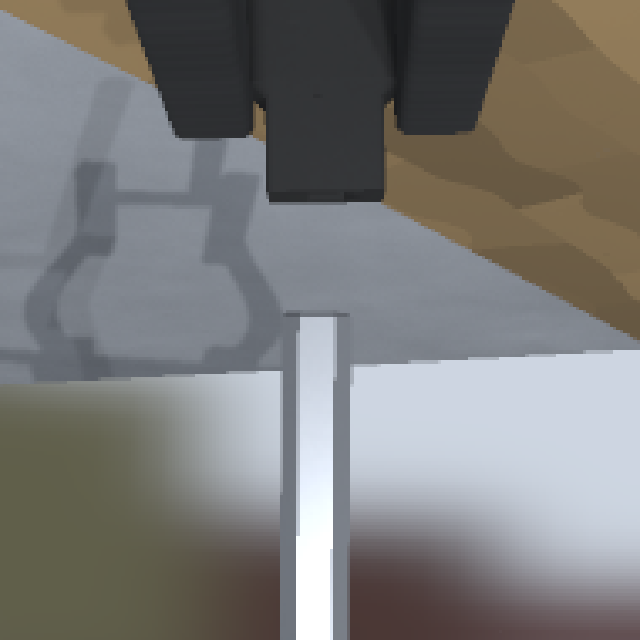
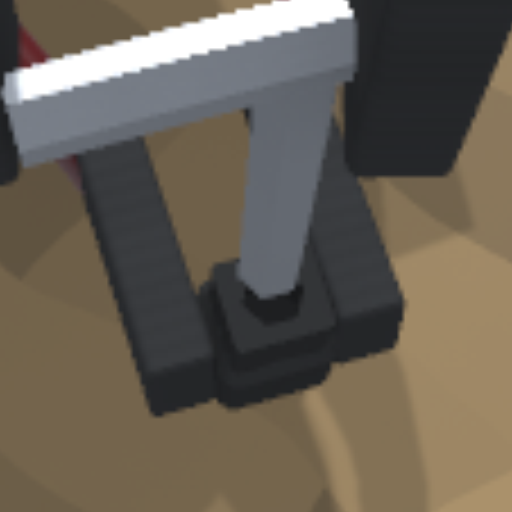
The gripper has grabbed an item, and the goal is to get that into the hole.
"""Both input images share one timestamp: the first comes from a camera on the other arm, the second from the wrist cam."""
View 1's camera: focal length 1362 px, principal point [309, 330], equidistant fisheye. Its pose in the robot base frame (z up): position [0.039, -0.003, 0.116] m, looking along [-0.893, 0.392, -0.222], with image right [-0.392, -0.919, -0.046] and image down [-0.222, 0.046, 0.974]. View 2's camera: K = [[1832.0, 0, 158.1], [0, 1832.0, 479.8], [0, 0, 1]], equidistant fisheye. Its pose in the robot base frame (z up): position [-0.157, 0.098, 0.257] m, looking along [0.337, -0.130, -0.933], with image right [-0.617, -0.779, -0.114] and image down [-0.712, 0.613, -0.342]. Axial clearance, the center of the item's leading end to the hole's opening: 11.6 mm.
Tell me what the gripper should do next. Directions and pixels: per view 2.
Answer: Move the item 1.0 mm to the right and 0.7 mm further from the camera. Then slide it straight in.
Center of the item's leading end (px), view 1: [316, 312]
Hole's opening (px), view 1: [326, 197]
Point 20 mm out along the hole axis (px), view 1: [330, 395]
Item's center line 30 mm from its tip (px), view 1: [314, 607]
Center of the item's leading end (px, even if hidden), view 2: [269, 268]
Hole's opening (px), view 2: [273, 295]
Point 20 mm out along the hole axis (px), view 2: [285, 241]
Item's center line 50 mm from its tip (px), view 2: [294, 104]
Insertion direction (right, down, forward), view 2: [0.00, 0.18, 0.98]
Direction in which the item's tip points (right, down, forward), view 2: [0.02, 0.15, 0.99]
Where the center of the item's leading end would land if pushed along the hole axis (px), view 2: [263, 299]
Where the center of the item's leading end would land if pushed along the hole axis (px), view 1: [314, 197]
